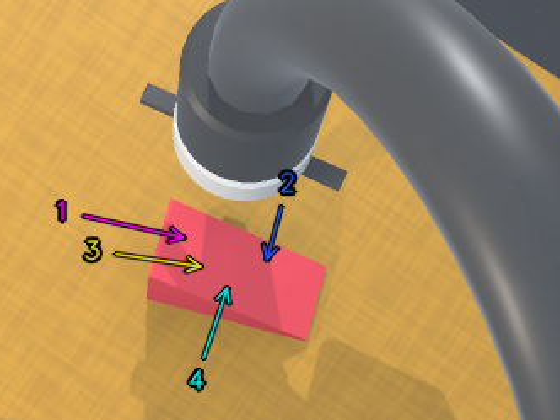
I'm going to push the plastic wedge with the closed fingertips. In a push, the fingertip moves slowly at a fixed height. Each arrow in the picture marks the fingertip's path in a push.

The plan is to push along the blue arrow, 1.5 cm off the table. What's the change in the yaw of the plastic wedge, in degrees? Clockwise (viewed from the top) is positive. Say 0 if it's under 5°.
13
